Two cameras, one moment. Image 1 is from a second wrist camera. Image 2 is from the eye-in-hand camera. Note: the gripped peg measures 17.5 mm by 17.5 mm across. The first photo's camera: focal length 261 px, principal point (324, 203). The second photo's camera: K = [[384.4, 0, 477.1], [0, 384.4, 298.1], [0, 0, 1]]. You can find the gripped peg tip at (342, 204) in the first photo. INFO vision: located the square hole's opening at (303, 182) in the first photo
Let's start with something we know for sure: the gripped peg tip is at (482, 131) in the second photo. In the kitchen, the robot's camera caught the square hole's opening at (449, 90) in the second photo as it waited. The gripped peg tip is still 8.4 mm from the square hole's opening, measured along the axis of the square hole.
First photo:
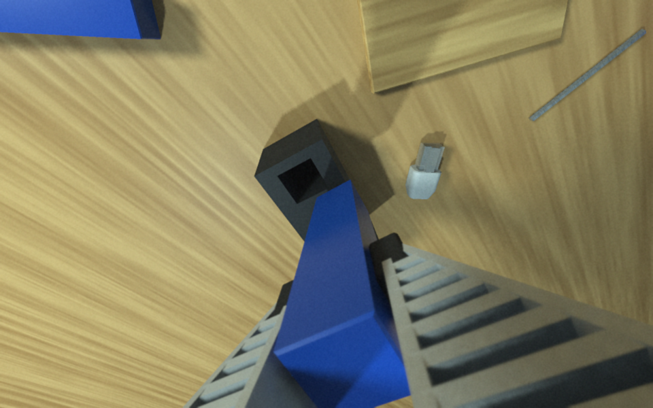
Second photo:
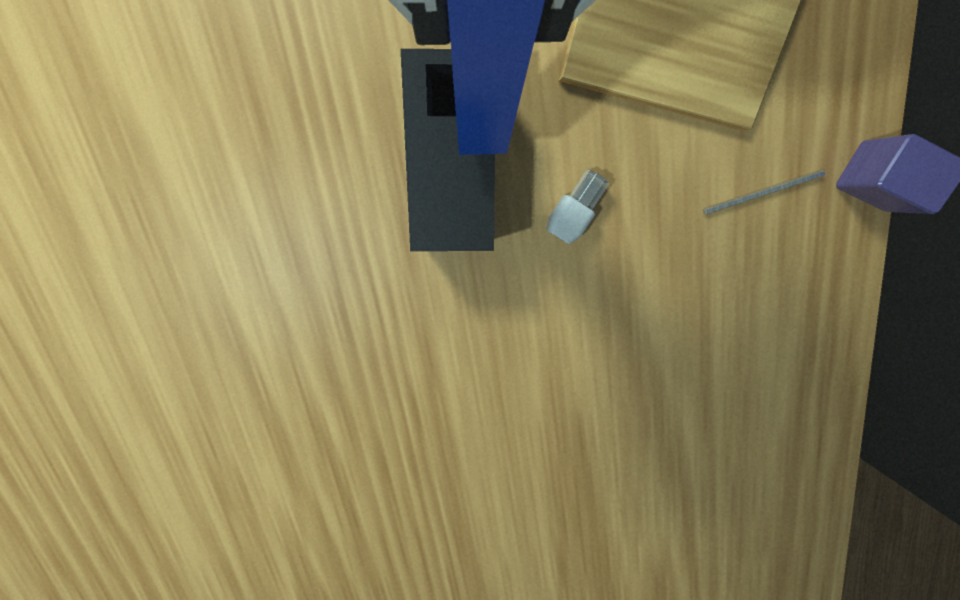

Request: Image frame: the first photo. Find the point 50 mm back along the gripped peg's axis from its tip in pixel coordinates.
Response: (344, 260)
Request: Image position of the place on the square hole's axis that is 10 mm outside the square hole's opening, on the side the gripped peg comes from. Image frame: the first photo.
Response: (303, 192)
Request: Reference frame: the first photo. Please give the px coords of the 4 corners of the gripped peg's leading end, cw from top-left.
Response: (318, 197), (350, 180), (366, 211), (335, 226)
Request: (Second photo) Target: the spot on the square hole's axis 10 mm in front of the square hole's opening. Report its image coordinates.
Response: (448, 83)
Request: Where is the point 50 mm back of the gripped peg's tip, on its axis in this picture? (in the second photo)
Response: (488, 38)
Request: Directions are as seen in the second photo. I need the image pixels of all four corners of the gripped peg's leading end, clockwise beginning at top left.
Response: (458, 109), (503, 108), (505, 152), (460, 153)
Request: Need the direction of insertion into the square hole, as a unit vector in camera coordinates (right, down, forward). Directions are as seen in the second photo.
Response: [-0.03, -0.27, 0.96]
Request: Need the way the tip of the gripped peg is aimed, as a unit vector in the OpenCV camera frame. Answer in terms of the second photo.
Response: [-0.02, 0.01, 1.00]
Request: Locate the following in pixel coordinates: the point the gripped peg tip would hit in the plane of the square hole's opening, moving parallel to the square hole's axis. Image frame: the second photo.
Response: (481, 134)
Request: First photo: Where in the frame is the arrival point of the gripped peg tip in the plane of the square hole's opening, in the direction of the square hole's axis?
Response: (340, 195)
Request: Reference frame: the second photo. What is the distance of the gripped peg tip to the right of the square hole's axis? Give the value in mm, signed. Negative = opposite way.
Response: 11.9
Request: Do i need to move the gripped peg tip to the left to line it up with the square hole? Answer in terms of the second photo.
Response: Yes
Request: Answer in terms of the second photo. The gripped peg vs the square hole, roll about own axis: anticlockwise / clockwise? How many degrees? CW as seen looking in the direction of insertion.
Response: Anticlockwise, 2 degrees
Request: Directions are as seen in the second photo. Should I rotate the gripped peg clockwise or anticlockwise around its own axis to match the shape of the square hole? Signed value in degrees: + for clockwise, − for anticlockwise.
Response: 2
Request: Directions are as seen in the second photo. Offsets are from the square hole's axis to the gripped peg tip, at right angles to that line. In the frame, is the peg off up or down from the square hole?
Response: down
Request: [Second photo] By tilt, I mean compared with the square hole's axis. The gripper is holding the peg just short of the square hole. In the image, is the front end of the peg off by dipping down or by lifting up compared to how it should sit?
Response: down
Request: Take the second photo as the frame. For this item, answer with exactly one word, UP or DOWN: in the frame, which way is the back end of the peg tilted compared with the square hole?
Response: UP
